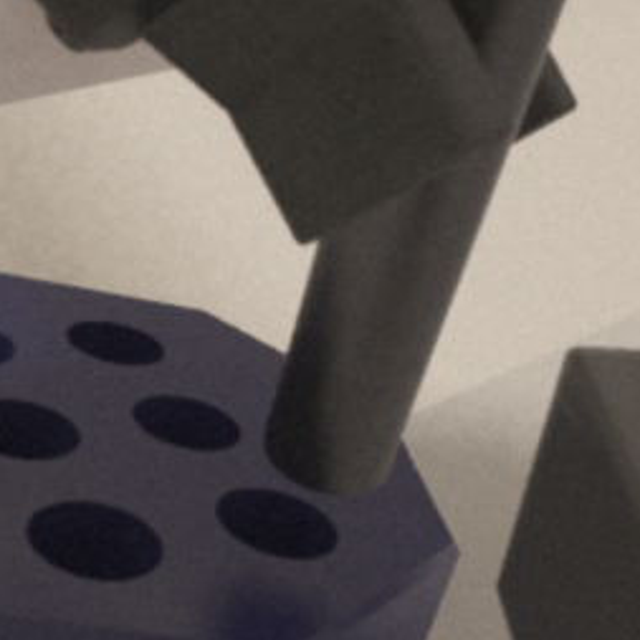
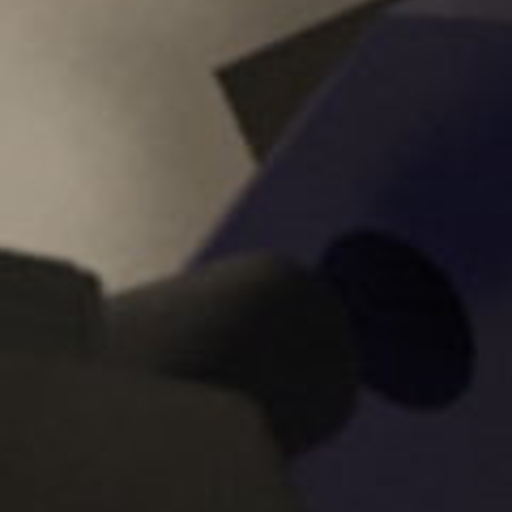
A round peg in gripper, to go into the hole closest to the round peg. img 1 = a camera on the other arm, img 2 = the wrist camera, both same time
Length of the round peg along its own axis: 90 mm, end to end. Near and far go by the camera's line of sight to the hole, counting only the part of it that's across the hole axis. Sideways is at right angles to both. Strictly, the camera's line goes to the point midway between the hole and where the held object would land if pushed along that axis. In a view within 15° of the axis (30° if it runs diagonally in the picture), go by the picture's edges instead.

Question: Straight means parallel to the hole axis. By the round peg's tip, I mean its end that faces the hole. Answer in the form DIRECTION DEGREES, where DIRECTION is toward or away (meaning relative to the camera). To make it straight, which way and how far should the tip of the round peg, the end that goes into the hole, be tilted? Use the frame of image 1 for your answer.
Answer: toward 13
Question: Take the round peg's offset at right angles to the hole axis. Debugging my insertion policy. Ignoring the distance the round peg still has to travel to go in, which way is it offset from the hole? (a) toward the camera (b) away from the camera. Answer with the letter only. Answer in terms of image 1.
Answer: a
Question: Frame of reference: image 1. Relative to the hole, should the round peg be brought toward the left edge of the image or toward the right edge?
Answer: It should be brought toward the left edge.
